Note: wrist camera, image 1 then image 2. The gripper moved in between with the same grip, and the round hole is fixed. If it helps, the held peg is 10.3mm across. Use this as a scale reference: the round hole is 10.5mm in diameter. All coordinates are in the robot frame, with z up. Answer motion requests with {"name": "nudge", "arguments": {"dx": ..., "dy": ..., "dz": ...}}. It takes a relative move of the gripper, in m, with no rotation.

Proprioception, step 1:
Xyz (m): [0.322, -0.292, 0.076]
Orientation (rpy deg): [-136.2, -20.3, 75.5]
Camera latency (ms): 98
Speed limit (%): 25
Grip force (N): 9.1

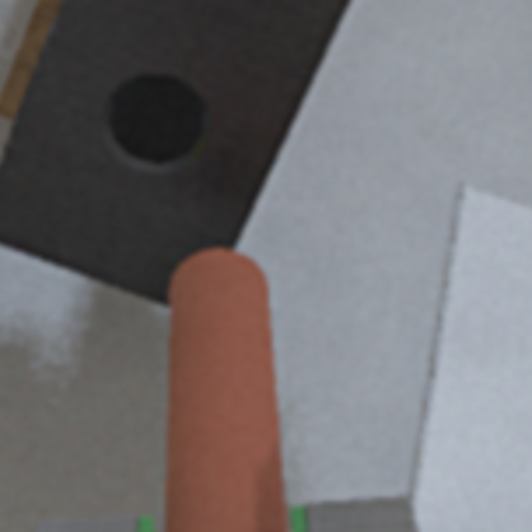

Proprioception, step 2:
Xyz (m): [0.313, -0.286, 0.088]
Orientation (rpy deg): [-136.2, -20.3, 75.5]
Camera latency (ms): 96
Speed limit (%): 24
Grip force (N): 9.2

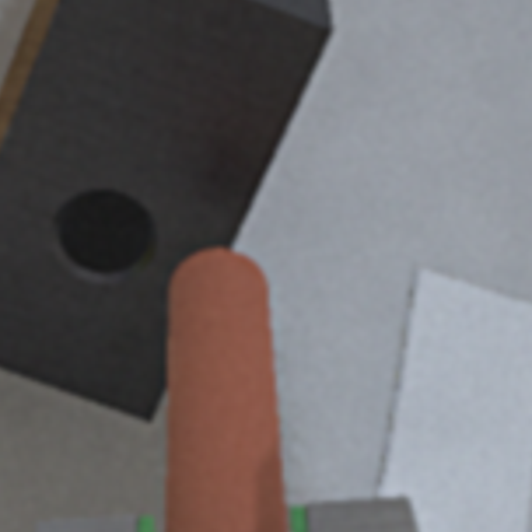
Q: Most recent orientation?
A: [-136.2, -20.3, 75.5]
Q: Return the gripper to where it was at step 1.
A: {"name": "nudge", "arguments": {"dx": 0.009, "dy": -0.006, "dz": -0.012}}
